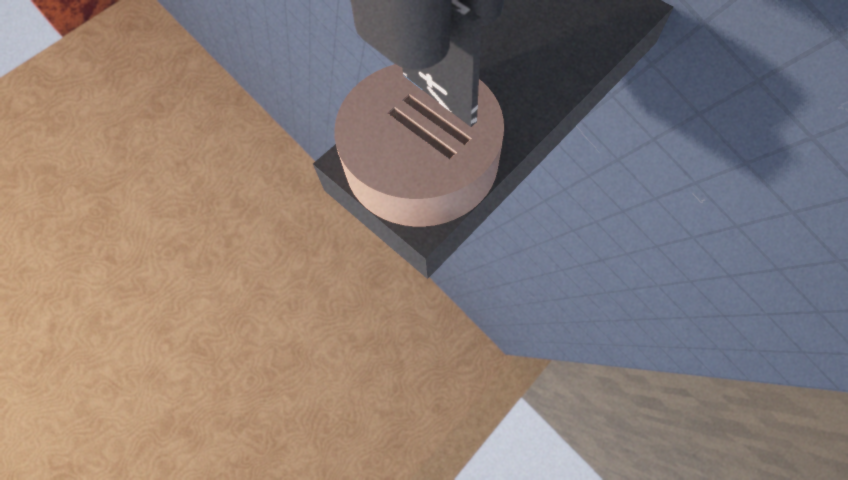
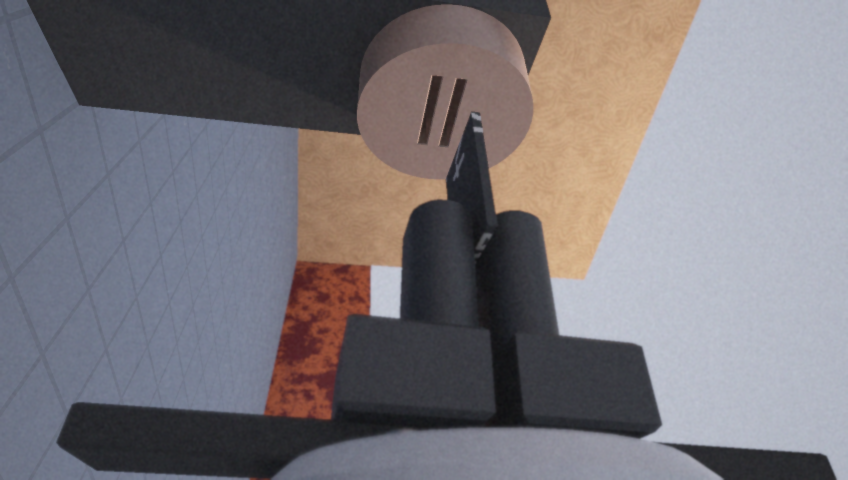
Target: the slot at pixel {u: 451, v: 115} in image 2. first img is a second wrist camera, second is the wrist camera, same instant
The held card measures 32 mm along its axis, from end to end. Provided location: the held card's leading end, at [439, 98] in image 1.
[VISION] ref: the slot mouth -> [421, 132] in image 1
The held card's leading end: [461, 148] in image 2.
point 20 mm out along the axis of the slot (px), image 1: [417, 84]
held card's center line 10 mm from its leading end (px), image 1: [437, 70]
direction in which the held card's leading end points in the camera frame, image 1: [0.07, 0.40, 0.91]
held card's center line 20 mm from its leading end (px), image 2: [469, 212]
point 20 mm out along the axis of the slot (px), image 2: [455, 167]
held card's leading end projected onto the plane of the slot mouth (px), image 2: [456, 94]
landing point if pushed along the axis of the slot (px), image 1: [440, 145]
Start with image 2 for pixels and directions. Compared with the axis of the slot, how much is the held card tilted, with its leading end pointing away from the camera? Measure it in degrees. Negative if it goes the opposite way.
-1
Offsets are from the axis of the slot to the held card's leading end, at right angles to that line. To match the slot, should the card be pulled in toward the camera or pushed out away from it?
Pushed out
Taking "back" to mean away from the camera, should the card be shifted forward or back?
back
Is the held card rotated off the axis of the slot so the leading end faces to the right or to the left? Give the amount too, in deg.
left, 1°
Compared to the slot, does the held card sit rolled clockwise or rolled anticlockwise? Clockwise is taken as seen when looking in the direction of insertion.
clockwise
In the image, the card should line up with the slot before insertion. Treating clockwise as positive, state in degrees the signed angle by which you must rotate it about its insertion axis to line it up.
-3°
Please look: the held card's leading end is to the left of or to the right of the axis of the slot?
right
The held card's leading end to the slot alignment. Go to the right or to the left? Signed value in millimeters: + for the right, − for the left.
-2
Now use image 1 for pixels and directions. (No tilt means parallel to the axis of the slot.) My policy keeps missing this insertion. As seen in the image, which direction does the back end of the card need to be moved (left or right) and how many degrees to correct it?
Right, 2 degrees
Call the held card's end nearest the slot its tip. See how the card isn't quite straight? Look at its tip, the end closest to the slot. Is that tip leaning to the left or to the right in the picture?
Right
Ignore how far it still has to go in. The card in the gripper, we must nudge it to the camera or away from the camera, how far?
Away from the camera, 5 mm.
